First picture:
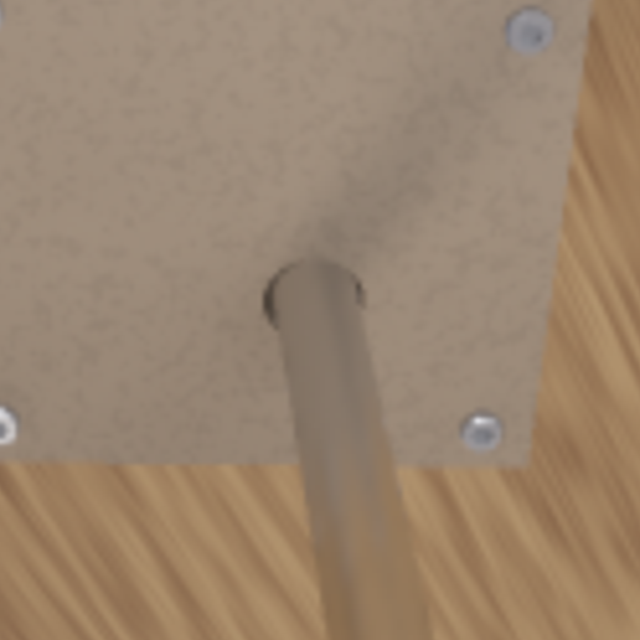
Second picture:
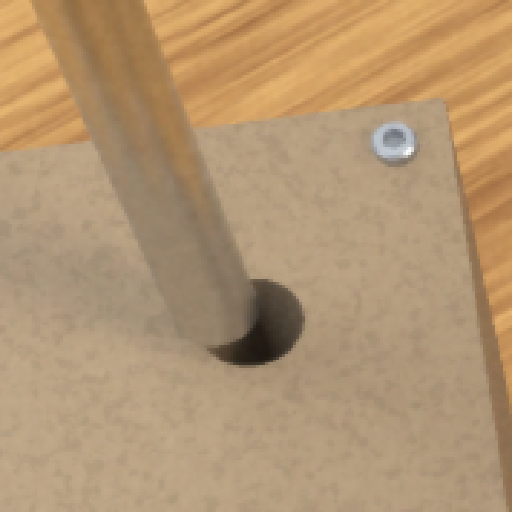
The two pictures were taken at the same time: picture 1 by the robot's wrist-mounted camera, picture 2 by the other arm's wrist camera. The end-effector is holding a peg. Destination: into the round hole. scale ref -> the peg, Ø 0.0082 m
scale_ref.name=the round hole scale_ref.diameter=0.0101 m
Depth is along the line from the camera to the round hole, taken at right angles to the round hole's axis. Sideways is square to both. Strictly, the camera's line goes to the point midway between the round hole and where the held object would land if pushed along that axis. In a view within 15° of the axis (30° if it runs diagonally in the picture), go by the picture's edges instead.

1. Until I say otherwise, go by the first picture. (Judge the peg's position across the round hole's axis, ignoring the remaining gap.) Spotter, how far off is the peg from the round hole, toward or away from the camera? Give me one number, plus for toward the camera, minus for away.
+2.7 mm
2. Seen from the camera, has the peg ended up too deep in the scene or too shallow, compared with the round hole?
Too shallow
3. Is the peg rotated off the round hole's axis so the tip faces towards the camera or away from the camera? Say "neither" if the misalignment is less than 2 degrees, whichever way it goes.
neither
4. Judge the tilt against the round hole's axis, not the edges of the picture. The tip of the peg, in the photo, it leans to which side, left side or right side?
left
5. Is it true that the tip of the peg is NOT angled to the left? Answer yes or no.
no
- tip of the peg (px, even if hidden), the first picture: (313, 288)
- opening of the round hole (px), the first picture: (313, 301)
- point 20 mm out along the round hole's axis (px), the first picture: (318, 436)
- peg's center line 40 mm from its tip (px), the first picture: (370, 587)
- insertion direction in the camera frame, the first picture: [-0.06, -0.50, 0.87]
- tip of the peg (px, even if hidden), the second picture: (218, 317)
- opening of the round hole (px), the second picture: (251, 322)
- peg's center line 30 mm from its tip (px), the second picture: (119, 77)
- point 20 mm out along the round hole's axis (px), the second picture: (196, 187)
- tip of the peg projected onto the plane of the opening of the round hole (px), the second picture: (222, 327)
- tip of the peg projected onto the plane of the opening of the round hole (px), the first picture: (313, 279)
